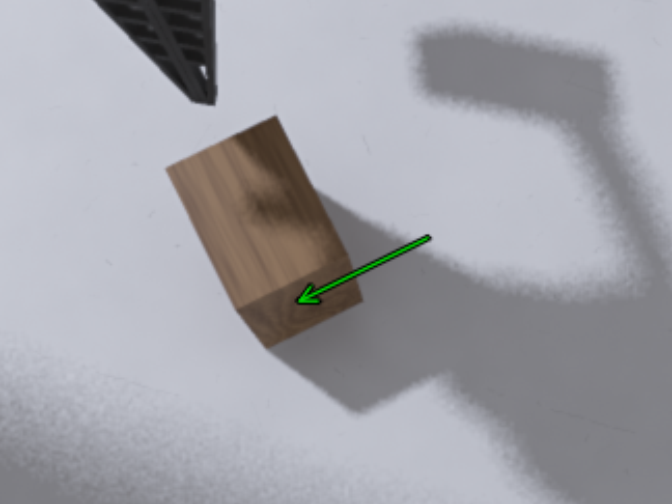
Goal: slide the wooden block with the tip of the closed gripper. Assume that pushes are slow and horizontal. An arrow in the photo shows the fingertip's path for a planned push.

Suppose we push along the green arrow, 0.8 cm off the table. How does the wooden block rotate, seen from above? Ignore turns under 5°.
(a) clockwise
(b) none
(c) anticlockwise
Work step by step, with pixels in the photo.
The push goes from (428, 237) to (299, 300).
In the photo, it goes mostly left.
The center of mass is at (270, 239). Projected to the push's height, it's at (280, 256).
The push's line passes below the center of mass.
Pushing left, below the center of mass, turns it clockwise.
Answer: a
